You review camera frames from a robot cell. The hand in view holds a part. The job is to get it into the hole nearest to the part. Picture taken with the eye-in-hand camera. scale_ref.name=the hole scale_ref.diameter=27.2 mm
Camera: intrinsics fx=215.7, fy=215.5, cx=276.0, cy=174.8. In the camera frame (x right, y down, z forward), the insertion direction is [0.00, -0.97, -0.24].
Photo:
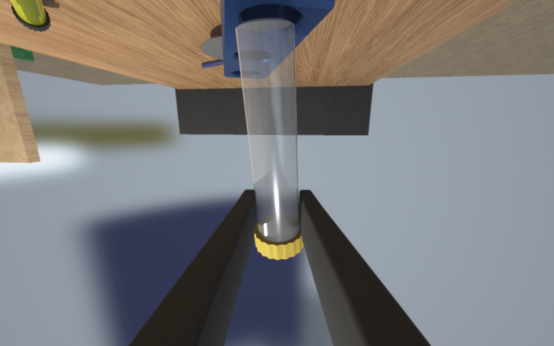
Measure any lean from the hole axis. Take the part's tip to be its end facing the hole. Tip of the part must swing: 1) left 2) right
2

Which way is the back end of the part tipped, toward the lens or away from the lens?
Away from the lens

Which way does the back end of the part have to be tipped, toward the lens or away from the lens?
Toward the lens

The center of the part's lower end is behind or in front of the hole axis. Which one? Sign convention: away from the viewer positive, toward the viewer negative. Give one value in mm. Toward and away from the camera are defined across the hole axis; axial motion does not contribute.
-2

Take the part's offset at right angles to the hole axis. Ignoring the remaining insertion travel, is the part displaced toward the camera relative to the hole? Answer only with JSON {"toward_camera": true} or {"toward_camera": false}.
{"toward_camera": true}

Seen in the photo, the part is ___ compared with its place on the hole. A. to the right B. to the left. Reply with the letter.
B

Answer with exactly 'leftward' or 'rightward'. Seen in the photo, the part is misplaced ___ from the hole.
leftward

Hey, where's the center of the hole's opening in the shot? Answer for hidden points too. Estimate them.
[271, 21]

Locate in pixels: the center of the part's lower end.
[264, 25]

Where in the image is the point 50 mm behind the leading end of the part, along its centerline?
[272, 134]

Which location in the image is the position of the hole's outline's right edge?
[300, 21]

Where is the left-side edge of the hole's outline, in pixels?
[241, 20]

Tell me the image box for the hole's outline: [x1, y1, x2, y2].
[240, 5, 300, 33]

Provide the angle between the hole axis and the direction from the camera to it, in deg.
68°

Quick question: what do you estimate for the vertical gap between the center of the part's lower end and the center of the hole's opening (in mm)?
2 mm

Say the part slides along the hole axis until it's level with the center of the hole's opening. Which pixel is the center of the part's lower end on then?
[264, 19]
